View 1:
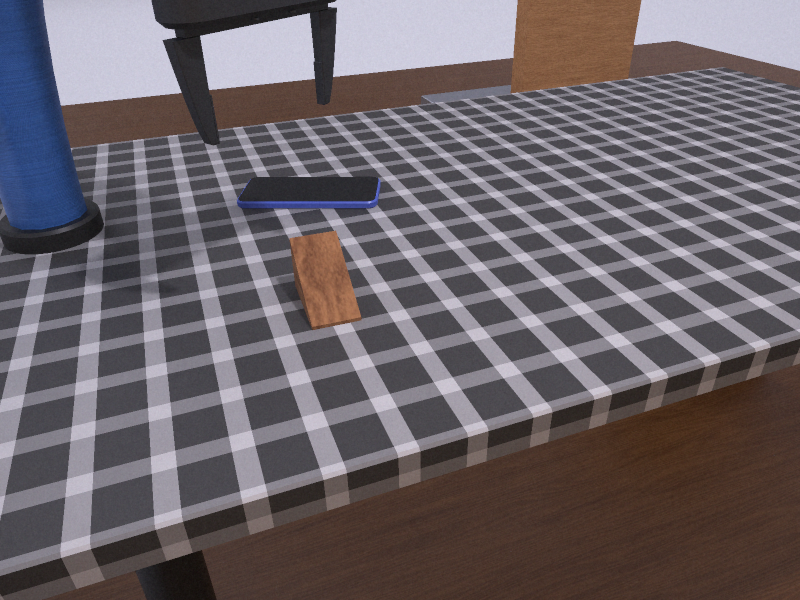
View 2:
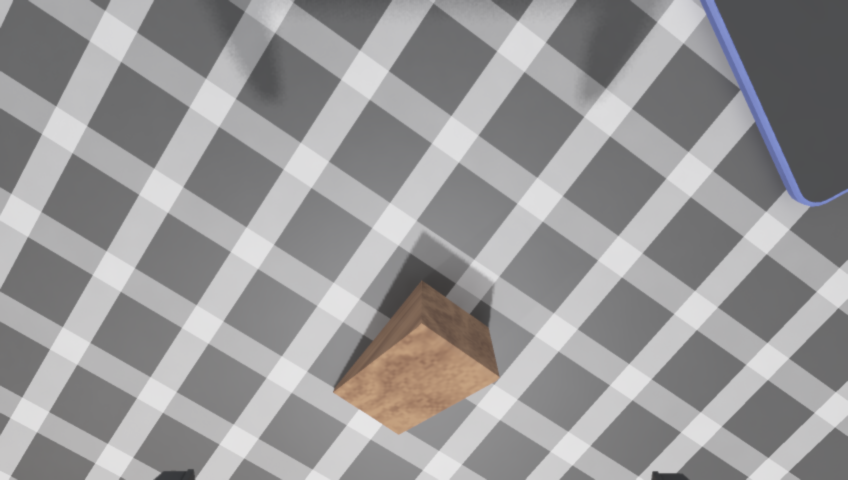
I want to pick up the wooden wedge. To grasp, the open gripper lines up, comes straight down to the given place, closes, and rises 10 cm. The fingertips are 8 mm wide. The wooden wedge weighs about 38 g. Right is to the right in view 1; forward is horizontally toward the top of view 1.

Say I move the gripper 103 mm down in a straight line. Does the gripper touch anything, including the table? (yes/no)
no
